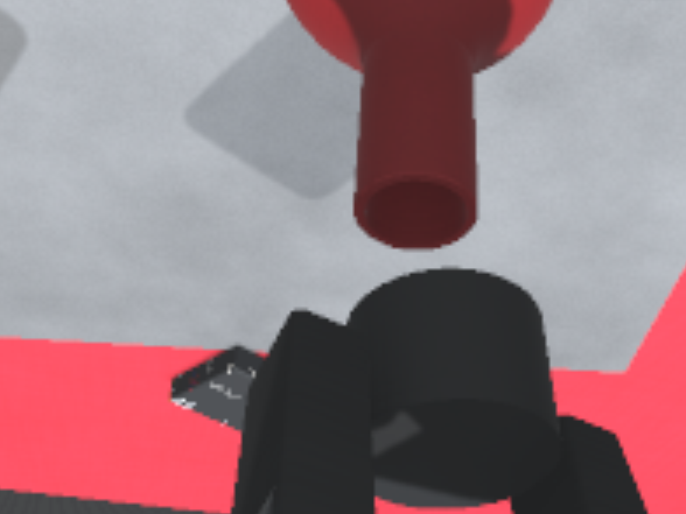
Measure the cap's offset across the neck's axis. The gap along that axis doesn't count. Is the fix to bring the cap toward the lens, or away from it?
Toward the lens, 1.5 mm.

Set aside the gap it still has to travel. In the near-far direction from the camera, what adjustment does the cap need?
Move it nearer the camera.

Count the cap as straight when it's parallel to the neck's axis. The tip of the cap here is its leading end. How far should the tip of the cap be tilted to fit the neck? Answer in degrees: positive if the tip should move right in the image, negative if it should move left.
+2°

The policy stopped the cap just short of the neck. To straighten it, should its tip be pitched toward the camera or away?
Its tip should be pitched toward the camera.

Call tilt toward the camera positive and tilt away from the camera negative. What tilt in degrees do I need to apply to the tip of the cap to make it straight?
+5°

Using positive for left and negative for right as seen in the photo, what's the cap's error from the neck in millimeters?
-2.5 mm

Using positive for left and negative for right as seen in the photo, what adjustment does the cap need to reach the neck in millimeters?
+2.5 mm
